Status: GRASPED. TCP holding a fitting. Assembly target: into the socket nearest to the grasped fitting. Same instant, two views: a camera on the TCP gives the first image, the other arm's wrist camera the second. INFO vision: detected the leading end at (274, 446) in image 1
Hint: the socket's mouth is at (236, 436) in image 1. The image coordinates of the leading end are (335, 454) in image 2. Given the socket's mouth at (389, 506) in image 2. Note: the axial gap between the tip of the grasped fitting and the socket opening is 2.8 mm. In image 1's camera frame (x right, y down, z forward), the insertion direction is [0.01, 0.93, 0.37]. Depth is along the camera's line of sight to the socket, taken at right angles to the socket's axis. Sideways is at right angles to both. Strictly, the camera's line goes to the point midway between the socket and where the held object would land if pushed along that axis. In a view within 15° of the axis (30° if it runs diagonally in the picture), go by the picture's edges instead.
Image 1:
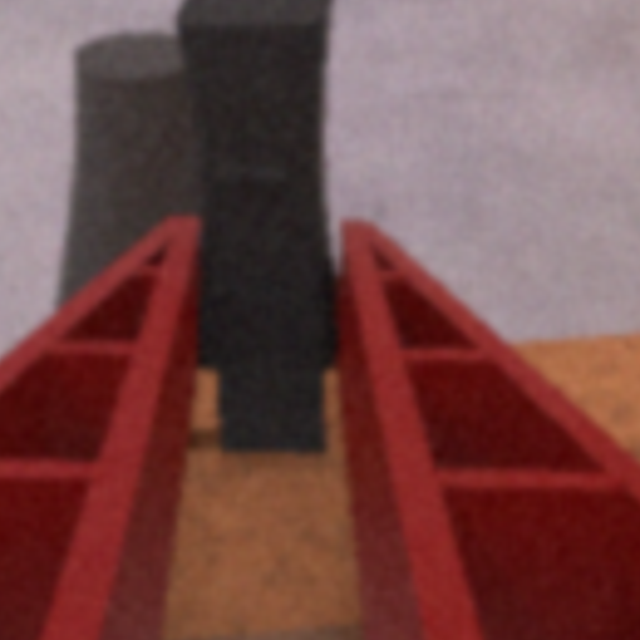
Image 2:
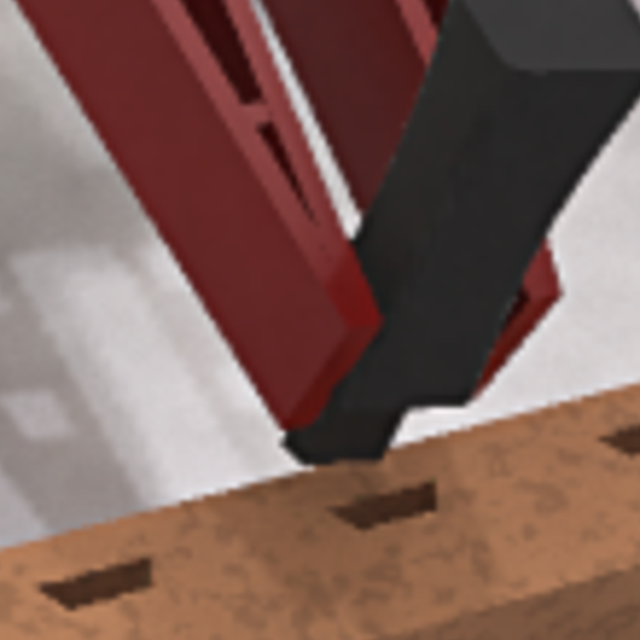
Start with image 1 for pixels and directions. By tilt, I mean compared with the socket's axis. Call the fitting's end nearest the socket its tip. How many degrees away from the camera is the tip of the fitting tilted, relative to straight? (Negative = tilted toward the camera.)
-2°

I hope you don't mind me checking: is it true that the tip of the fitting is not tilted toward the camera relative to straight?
No

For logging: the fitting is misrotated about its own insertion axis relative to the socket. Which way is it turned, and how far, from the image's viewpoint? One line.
clockwise 13 degrees

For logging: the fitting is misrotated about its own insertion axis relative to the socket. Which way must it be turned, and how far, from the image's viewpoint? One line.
counterclockwise 13 degrees

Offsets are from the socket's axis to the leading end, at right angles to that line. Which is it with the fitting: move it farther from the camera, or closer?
Move it farther from the camera, 6.0 mm.

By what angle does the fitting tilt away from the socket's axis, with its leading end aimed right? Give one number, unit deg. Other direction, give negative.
2

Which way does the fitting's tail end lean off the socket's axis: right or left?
left
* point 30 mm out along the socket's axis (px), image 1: (232, 197)
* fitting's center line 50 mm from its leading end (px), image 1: (256, 6)
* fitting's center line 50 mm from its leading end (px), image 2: (558, 23)
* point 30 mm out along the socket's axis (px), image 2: (503, 271)
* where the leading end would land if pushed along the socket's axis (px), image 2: (327, 473)
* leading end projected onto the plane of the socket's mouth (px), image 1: (274, 467)
